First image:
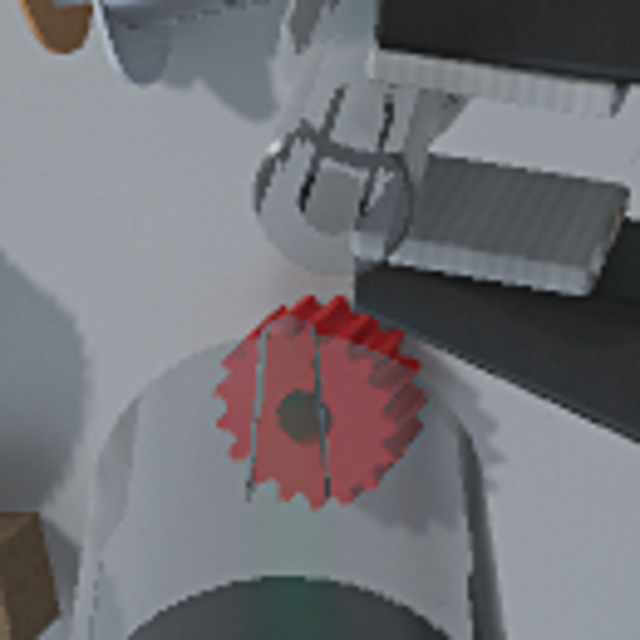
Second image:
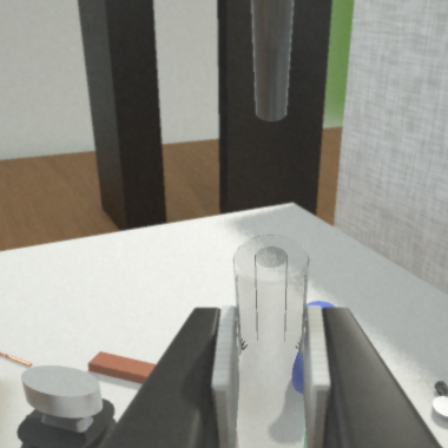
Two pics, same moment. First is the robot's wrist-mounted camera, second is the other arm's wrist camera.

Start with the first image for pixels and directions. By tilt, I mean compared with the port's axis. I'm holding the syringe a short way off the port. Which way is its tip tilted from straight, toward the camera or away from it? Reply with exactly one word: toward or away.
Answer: away
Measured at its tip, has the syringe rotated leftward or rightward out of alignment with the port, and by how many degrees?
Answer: Leftward, 7.4°
